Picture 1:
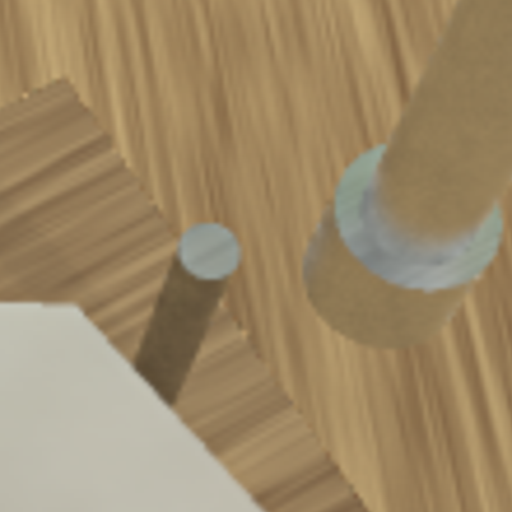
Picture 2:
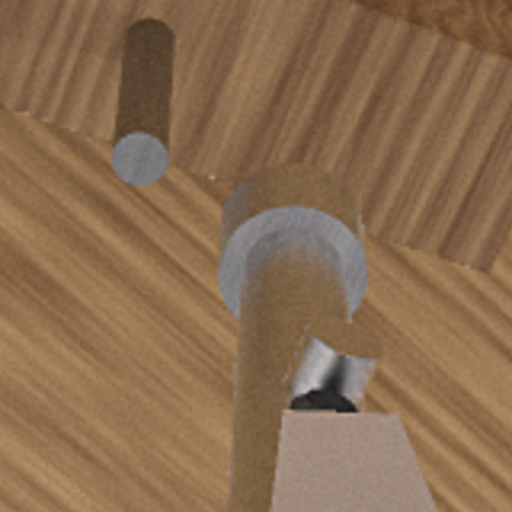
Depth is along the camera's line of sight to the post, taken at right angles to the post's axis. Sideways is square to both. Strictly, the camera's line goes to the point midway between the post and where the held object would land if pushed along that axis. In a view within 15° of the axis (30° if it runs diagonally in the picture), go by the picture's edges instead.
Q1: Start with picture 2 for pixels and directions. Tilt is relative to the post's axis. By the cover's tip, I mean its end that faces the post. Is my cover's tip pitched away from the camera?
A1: Yes.
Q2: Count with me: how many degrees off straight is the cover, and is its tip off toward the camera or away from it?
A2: 3 degrees, away from the camera.
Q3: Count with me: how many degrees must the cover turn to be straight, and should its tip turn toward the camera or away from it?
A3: 3 degrees, toward the camera.
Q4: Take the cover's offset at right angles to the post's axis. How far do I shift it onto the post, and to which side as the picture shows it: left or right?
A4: 14.2 mm to the left
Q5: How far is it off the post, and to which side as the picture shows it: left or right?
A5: 14.2 mm to the right
